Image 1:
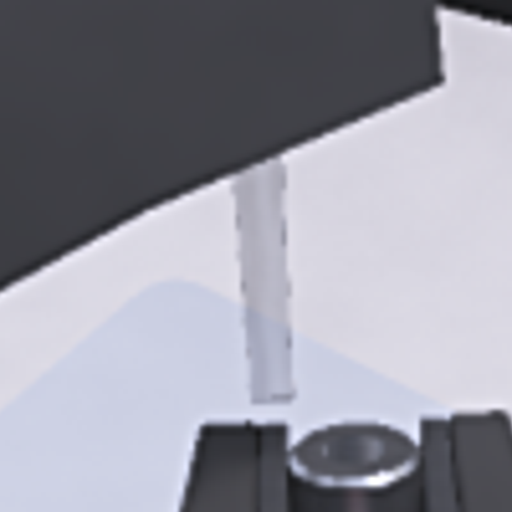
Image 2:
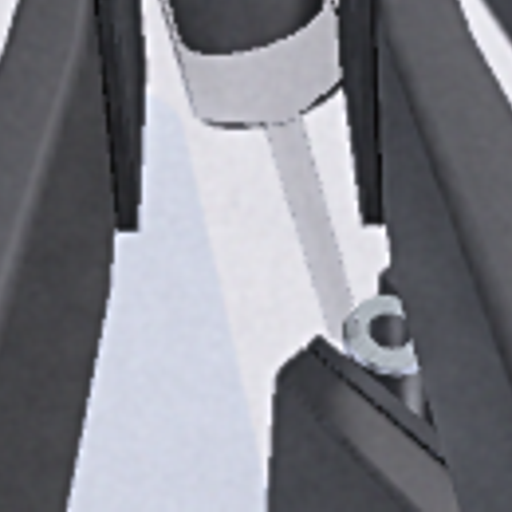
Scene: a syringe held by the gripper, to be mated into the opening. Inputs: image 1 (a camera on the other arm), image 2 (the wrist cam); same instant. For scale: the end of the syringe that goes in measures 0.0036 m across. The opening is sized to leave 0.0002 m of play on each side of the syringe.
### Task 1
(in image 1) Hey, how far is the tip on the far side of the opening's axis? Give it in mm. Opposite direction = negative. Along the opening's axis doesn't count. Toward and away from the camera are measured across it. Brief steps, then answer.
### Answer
Image 1: tip at (272, 400), opening at (354, 449)
Image 2: tip at (344, 330), opening at (390, 330)
Let g be the gap along the axis, d the offset away from image 1's camera, and s the offset to the right in image 1
s ≈ -5.1 mm
In image 1 it looks 3.3 mm out along the axis: 0.9 g + 0.44 d + 0.01 s = 3.3
In image 2 it looks -4.0 mm across the axis (right is positive): -0.82 d + 0.57 s = -4.0
Solving: g = 3.1 mm, d = 1.3 mm
Final answer: +1.3
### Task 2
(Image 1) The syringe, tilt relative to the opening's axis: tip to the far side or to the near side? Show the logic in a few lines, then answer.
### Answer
If it were straight, the syringe would be seen about 65° from end-on
It's seen about 84° from end-on
Its tail end leans 84 - 65 = 19° to the far side, so its tip points to the near side
Final answer: Near side
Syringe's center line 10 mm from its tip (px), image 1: (262, 245)
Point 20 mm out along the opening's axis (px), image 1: (334, 154)
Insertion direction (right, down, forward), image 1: [0.07, 0.99, 0.14]
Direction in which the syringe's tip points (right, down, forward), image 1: [0.06, 0.98, -0.18]
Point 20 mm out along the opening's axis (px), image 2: (386, 144)
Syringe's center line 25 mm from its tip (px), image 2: (265, 63)
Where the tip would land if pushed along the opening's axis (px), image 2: (345, 359)
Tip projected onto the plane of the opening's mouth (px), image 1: (275, 445)
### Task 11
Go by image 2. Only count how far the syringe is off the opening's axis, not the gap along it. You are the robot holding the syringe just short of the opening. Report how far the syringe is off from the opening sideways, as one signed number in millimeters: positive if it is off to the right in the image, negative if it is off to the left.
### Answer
-4.1 mm
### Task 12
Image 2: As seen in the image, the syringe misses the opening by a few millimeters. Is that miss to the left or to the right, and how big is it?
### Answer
To the left, 4.1 mm
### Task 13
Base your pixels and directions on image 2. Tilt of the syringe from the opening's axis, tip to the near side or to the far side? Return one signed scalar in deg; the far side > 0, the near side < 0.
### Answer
-11
